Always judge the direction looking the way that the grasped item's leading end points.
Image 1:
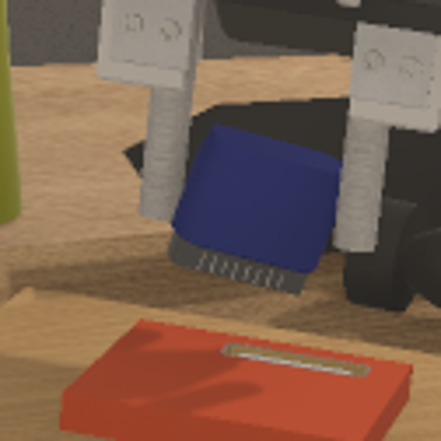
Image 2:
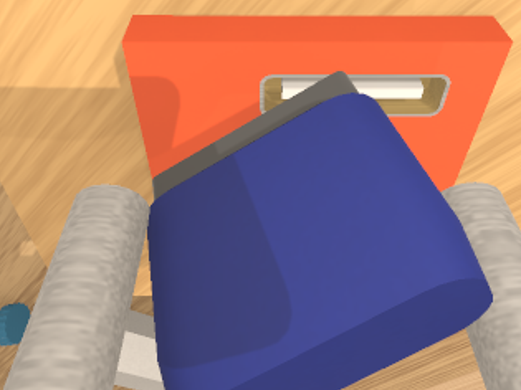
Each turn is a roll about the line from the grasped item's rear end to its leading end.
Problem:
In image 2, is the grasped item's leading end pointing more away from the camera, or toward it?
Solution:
Away

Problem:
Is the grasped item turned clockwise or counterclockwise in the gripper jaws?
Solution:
Counterclockwise
